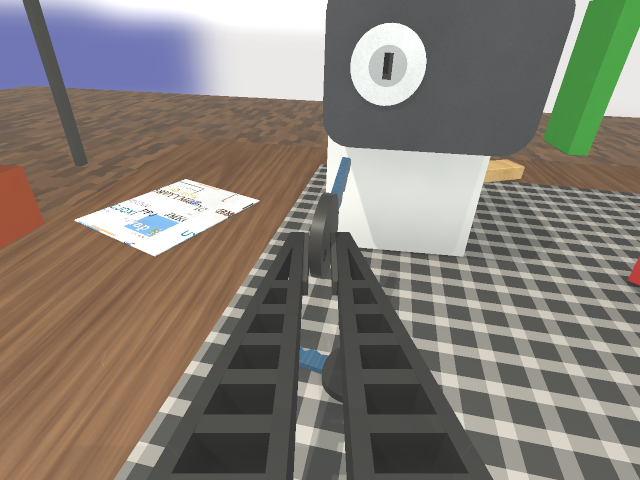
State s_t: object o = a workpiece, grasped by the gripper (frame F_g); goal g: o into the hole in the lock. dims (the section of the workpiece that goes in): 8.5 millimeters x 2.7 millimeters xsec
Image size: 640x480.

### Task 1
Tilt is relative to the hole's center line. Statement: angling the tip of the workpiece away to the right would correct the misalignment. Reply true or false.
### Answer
false
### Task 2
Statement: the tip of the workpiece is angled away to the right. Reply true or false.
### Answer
true
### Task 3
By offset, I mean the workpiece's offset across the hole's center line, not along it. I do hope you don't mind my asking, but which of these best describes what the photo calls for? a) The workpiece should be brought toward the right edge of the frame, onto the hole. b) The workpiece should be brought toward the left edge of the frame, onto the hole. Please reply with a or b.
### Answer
a
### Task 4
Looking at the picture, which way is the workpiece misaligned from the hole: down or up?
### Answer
Down
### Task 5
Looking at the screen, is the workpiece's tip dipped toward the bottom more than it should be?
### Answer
No
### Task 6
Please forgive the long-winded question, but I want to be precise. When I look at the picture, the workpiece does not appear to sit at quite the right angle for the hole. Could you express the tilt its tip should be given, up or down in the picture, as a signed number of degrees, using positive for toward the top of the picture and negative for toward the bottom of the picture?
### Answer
-20°
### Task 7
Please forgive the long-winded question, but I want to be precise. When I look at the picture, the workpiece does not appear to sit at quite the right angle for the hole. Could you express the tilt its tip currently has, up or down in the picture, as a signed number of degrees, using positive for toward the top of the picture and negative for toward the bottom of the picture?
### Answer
+20°
